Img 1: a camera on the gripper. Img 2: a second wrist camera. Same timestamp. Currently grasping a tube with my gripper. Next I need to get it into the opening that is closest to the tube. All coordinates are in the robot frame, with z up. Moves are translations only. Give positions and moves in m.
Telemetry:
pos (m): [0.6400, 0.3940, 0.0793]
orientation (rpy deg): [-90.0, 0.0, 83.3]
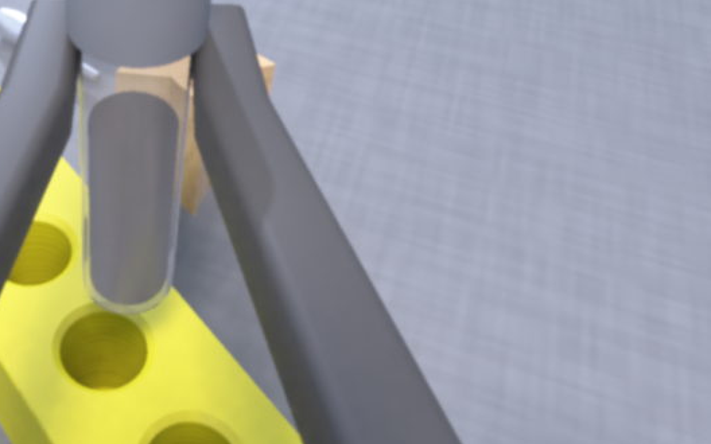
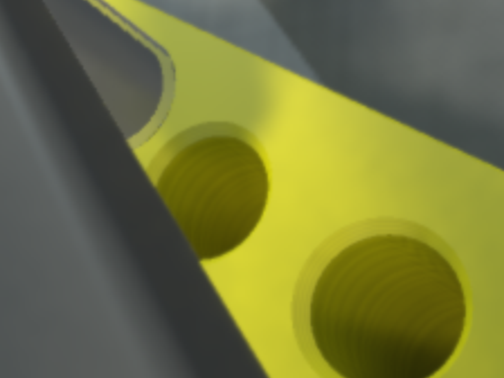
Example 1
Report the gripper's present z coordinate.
0.0793 m
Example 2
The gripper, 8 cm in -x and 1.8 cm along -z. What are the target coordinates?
[0.5600, 0.3940, 0.0613]
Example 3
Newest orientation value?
[-90.0, 0.0, 83.3]
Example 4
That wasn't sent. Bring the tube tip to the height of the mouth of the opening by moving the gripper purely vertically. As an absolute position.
[0.6400, 0.3940, 0.0579]
